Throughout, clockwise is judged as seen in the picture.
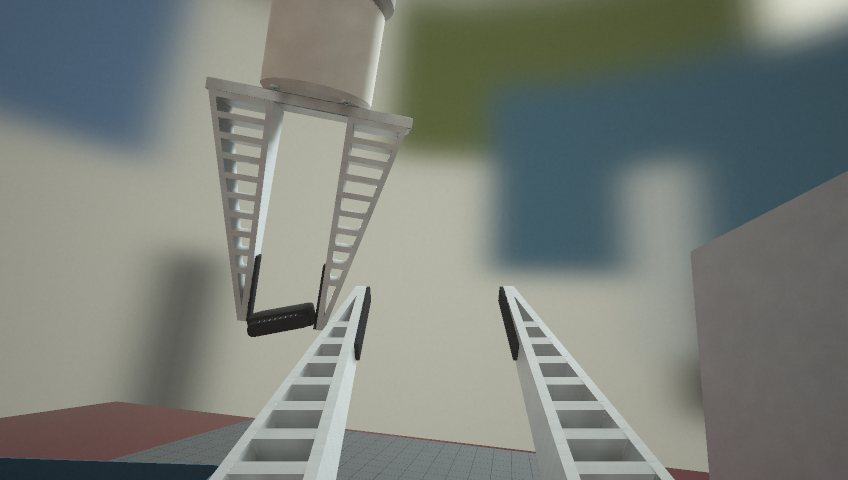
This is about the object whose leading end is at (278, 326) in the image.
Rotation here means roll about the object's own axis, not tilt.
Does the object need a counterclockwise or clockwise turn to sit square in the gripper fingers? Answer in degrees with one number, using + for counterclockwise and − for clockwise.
-18
